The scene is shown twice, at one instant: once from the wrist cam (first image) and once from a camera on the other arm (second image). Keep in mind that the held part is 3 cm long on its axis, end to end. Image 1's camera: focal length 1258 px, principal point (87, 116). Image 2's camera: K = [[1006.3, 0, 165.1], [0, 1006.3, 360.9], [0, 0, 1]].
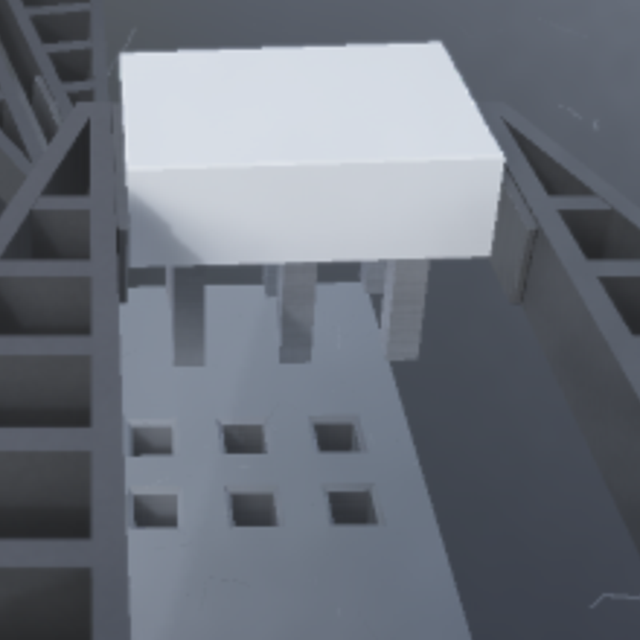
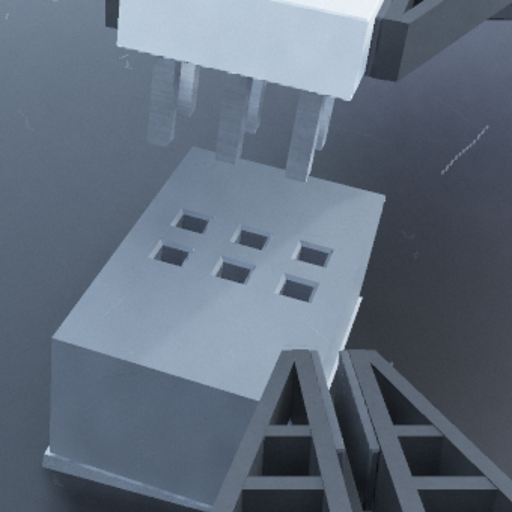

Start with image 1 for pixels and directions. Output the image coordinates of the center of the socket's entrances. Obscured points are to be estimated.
(249, 468)
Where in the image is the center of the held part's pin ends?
(285, 319)
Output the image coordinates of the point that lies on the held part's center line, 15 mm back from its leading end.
(290, 214)
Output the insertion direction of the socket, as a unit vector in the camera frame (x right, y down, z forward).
[0.04, 0.87, 0.49]
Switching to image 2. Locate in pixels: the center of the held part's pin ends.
(237, 142)
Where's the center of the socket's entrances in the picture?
(242, 253)
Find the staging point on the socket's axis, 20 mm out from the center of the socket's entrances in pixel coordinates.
(258, 157)
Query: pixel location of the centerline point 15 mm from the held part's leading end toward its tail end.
(250, 58)
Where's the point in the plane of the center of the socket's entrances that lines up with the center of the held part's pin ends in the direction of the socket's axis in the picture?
(221, 251)
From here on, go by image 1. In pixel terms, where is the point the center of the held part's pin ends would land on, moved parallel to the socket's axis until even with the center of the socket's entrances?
(278, 459)
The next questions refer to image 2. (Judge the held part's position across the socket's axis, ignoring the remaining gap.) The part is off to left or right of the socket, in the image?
Left
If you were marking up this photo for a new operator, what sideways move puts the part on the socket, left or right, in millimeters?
Right, 4 mm
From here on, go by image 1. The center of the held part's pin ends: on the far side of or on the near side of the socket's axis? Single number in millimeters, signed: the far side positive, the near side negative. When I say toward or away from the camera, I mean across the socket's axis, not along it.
2
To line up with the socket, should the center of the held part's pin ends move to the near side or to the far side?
Near side
